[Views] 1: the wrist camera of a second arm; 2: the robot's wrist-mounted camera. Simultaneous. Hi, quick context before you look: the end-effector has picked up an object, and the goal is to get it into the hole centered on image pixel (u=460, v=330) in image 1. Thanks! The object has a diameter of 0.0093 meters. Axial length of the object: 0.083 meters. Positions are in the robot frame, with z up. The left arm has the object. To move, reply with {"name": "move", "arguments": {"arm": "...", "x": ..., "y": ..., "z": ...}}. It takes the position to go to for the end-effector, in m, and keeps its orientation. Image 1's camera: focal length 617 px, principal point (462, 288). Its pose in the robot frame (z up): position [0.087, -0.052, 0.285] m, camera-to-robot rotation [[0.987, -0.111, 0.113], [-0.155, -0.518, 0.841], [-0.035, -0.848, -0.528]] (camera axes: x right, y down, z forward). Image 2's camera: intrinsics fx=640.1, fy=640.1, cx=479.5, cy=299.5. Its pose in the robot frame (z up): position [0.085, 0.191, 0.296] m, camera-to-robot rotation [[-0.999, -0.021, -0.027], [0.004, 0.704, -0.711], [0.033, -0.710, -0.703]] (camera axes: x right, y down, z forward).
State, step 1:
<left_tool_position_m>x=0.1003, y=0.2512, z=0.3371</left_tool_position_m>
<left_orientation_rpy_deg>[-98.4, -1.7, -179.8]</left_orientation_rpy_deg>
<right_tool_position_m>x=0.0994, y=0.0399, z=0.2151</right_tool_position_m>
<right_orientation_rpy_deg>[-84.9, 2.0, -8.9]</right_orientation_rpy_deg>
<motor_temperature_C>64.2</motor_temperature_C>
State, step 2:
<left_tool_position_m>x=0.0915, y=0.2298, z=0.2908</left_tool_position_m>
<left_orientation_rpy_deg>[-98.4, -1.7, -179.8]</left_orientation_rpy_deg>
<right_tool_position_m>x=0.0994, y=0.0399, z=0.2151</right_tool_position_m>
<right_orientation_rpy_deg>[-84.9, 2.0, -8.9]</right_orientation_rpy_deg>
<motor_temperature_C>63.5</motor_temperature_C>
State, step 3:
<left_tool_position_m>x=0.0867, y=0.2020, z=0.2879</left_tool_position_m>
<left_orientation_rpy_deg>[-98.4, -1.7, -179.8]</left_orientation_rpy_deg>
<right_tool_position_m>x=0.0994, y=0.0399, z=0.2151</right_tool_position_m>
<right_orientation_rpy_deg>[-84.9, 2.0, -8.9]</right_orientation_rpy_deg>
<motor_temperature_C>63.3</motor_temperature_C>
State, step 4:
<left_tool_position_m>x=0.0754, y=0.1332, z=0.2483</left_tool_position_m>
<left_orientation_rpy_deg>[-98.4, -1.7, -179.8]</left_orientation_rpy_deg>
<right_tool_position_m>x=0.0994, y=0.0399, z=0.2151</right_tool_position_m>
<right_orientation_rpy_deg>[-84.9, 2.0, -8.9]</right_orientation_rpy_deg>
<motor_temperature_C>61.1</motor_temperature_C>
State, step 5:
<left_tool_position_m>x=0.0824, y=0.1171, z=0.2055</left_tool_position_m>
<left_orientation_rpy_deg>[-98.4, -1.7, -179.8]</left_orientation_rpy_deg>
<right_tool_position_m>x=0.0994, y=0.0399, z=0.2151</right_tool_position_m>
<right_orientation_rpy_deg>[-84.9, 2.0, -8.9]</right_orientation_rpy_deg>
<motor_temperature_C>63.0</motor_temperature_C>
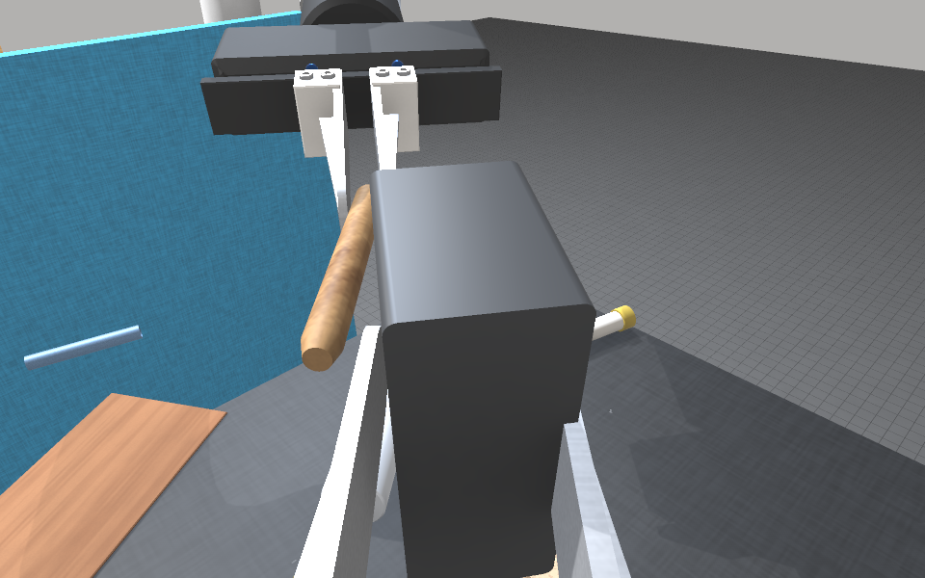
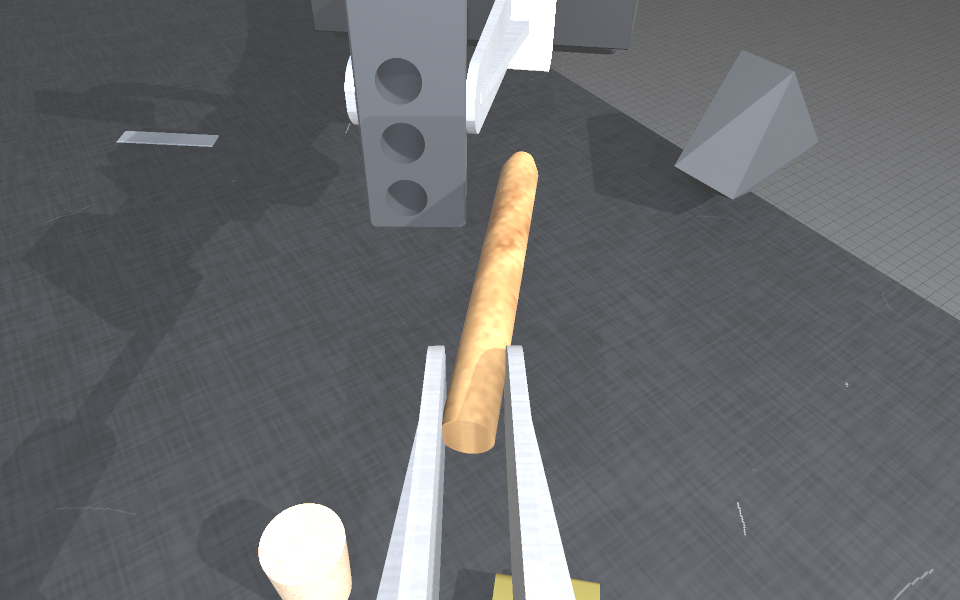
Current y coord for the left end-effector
0.1171

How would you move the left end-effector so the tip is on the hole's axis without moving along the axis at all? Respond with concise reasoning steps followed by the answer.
Now at x=0.0824, y=0.1171, z=0.2055
Move by x=0.0299, y=-0.0004, z=0.0039
x: 0.0824 + 0.0299 = 0.1123
y: 0.1171 - 0.0004 = 0.1167
z: 0.2055 + 0.0039 = 0.2094
=> {"name": "move", "arguments": {"arm": "left", "x": 0.1123, "y": 0.1167, "z": 0.2094}}
